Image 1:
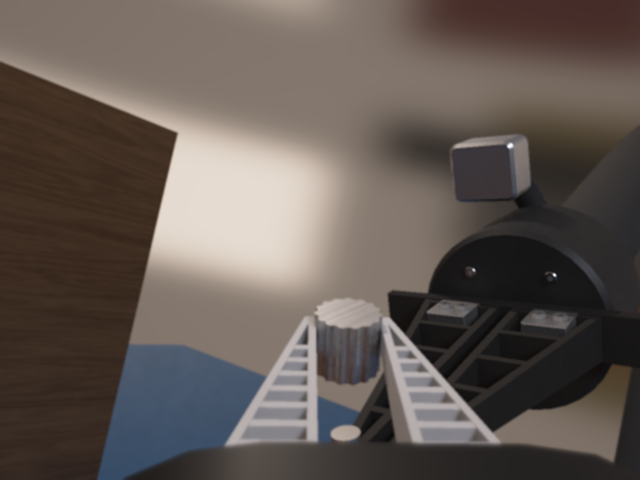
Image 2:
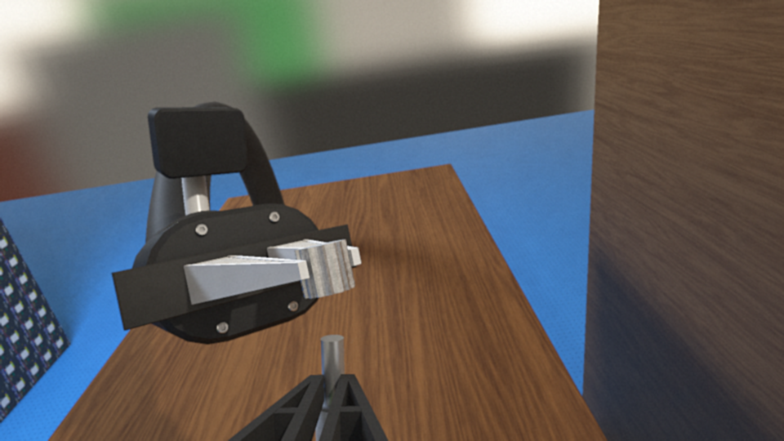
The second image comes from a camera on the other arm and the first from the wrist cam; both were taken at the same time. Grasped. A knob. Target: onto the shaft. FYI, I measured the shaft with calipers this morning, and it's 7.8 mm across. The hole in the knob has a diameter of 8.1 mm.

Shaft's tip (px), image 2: (332, 338)
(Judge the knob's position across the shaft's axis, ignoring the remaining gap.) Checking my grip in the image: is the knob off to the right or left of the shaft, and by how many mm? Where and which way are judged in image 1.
Right, 2.0 mm
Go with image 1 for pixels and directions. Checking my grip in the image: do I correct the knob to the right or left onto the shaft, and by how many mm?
Left, 2.0 mm
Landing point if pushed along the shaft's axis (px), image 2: (331, 341)
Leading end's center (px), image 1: (346, 367)
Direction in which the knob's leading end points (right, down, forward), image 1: [-0.02, 0.94, 0.34]
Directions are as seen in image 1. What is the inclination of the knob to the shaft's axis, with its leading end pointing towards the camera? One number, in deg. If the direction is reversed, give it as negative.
-8
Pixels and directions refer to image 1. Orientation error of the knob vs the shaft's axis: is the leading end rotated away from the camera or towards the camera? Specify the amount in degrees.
Away, 8 degrees
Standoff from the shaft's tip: 16.8 mm
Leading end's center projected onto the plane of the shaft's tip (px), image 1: (352, 425)
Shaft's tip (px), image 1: (345, 432)
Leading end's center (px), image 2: (330, 291)
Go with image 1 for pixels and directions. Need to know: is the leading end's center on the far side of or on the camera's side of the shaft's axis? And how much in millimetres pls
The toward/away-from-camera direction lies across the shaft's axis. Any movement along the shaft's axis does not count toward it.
Far side, 3.2 mm
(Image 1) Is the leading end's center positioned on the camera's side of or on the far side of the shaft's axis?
Far side
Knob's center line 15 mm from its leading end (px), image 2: (320, 246)
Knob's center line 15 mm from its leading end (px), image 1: (348, 315)
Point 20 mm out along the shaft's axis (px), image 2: (330, 279)
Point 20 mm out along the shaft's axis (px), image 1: (338, 361)
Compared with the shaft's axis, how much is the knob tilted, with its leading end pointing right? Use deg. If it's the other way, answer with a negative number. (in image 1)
-7
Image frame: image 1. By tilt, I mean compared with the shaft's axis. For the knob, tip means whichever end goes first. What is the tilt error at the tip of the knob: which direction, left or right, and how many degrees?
Left, 7°
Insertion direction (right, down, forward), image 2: [0.02, 1.00, 0.05]
